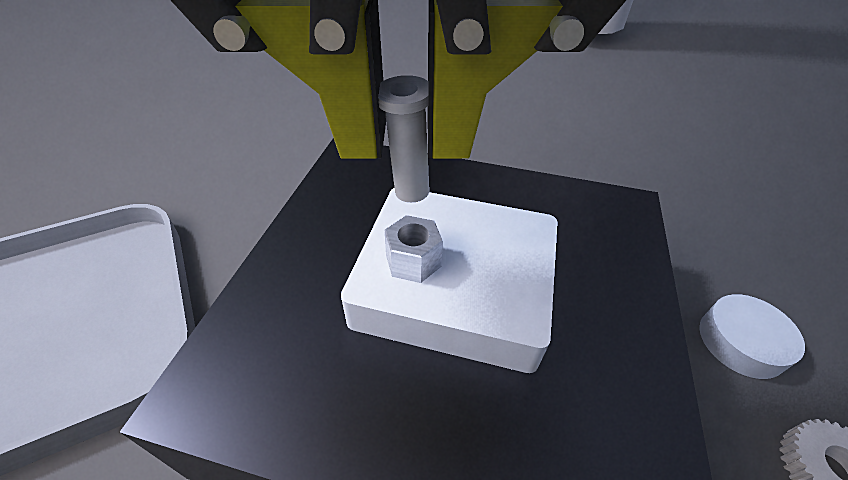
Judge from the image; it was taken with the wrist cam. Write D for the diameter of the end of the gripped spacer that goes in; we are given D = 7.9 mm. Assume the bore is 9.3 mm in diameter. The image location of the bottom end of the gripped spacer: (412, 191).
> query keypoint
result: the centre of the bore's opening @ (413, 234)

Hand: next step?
Swing the gripped spacer's back end 4° right, pivoting on its bottom. Move the gripped spacer 11 mm farther from the camera. Then push it straight in.

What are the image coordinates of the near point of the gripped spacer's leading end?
(412, 202)

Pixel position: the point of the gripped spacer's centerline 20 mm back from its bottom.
(405, 113)

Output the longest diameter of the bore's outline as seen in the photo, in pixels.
32 px

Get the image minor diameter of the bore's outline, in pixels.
23 px

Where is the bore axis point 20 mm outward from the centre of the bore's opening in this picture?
(413, 180)

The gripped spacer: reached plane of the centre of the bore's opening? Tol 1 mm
No

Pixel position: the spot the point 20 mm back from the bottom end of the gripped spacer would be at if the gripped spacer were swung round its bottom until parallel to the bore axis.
(412, 111)

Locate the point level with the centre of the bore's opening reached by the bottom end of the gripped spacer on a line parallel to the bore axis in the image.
(412, 264)
